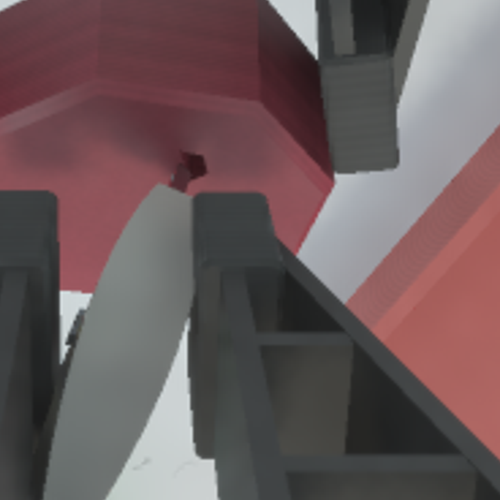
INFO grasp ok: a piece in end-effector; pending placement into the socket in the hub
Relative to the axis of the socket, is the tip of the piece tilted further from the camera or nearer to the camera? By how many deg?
further, 12.5°
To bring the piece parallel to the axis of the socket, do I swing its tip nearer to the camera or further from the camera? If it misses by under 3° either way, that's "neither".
nearer
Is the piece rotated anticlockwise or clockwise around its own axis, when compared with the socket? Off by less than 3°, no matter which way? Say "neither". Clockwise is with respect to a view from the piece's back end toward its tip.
clockwise
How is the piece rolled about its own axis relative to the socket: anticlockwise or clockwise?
clockwise
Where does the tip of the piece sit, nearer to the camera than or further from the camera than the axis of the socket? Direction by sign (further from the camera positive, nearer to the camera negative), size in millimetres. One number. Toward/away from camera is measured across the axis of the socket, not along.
+0.5
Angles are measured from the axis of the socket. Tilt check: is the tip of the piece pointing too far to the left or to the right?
right
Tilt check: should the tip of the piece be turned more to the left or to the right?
left
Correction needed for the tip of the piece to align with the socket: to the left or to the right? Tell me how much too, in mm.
right, 1.5 mm
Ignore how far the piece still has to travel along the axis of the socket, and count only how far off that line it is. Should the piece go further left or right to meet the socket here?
right
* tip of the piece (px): (180, 177)
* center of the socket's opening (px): (195, 165)
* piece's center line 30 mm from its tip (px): (100, 406)
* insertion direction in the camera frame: [0.03, -0.85, 0.53]
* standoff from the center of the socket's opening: 1.0 mm
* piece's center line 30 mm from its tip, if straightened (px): (175, 454)
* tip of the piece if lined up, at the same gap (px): (195, 174)
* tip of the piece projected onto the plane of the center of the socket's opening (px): (180, 168)
